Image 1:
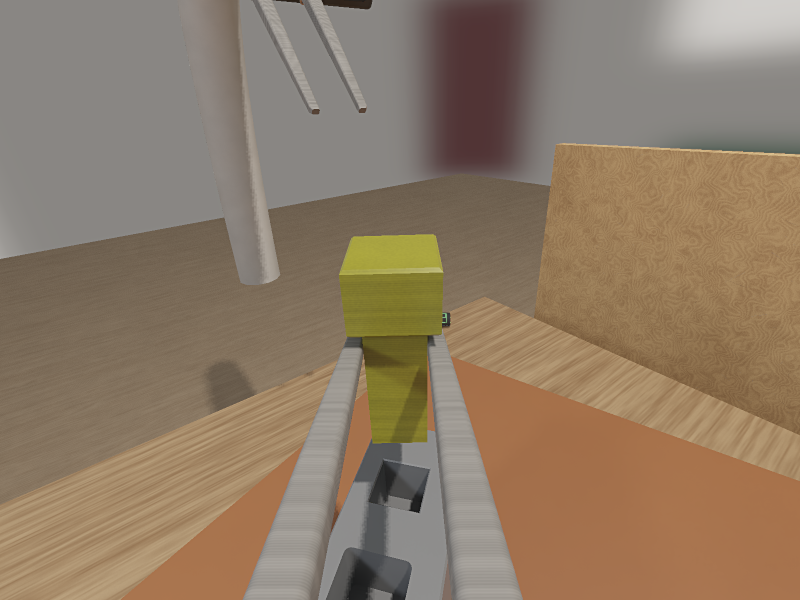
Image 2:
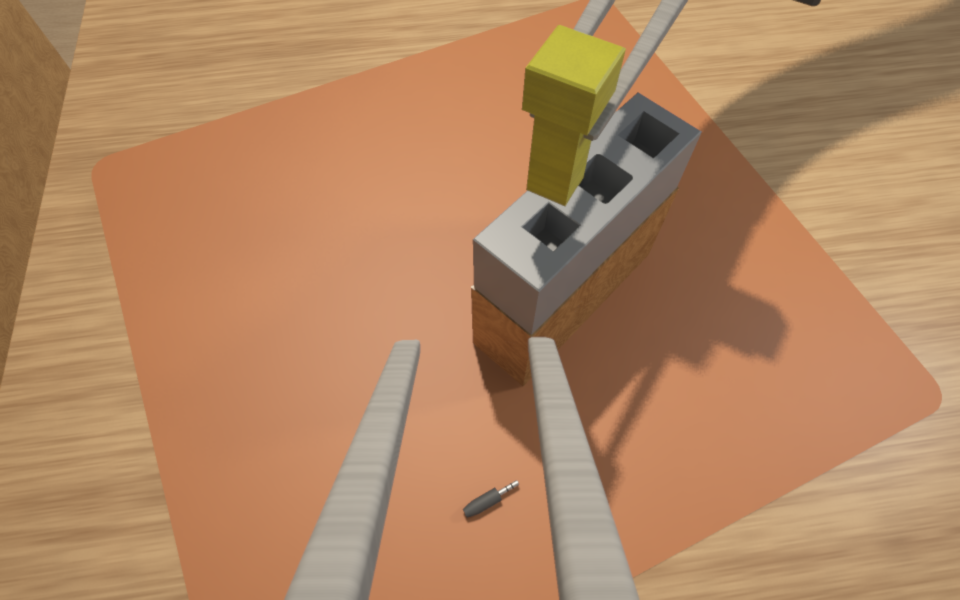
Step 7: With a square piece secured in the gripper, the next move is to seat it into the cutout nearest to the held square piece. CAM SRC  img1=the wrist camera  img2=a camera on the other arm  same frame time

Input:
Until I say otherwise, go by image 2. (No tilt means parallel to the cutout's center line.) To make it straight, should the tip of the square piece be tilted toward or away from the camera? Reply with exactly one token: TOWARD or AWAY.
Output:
AWAY

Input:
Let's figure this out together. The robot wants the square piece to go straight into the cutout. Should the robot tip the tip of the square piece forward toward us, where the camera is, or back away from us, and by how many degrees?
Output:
Back away from us, 3 degrees.

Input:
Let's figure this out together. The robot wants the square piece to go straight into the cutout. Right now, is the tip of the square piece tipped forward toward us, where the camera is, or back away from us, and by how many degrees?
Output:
Forward toward us, 3 degrees.

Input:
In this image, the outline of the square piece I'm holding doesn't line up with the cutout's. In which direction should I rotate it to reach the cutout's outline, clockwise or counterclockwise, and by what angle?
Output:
Clockwise, 14°.

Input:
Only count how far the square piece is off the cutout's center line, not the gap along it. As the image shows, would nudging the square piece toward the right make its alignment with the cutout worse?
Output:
No

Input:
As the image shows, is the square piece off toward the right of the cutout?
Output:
No
